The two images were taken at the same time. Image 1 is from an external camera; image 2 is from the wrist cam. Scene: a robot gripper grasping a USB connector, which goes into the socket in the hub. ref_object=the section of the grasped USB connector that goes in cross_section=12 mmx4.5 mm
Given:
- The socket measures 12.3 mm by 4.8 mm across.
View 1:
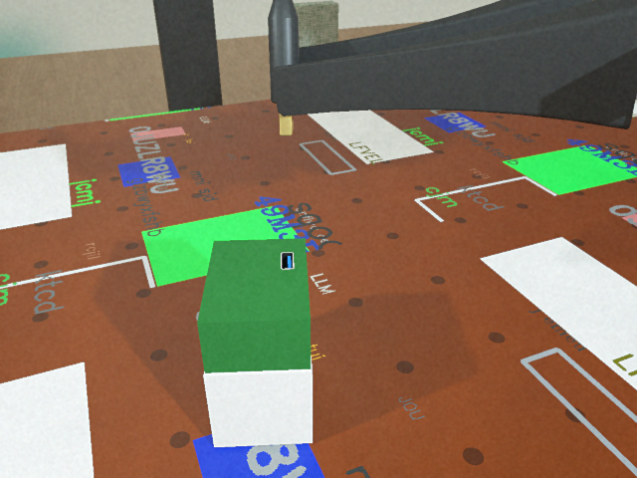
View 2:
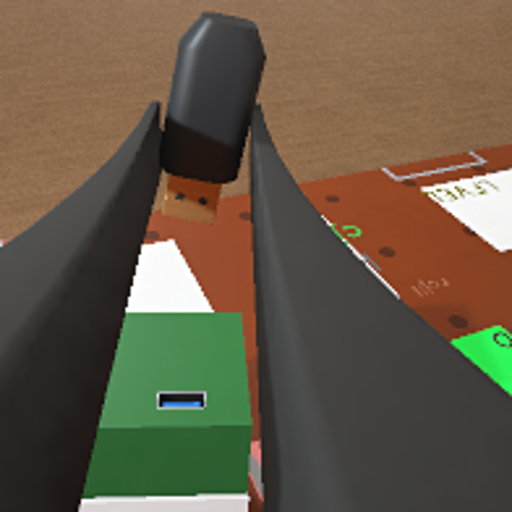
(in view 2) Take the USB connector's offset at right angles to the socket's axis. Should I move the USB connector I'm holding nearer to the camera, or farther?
I should move it farther.
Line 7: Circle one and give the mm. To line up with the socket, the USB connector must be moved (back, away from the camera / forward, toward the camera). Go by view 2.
Back, away from the camera, 1 mm
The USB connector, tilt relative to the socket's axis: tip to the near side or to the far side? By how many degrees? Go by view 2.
0°
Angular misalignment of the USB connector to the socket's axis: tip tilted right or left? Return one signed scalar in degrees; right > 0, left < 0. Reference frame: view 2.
-10
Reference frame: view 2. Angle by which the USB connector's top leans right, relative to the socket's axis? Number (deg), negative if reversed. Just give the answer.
10
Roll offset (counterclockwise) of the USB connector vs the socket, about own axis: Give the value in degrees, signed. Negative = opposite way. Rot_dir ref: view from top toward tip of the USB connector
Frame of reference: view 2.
-4
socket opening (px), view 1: (287,260)
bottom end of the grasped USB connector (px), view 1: (286,132)
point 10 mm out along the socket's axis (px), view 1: (286,241)
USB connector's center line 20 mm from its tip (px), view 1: (285,78)
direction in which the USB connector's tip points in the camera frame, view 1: [0.01, 0.92, 0.38]
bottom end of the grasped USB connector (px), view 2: (187,214)
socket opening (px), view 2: (181,399)
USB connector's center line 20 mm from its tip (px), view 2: (204,137)
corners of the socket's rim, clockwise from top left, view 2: (159,393), (204,392), (204,406), (158,407)
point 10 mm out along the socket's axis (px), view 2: (181,371)
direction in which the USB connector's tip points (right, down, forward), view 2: [-0.21, 0.90, 0.39]
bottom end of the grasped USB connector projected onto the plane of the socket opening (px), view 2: (185,403)
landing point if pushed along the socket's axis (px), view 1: (290,259)
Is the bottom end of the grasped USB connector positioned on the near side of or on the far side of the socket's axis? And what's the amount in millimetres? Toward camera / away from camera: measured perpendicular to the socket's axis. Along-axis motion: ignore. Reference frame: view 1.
1 mm to the far side
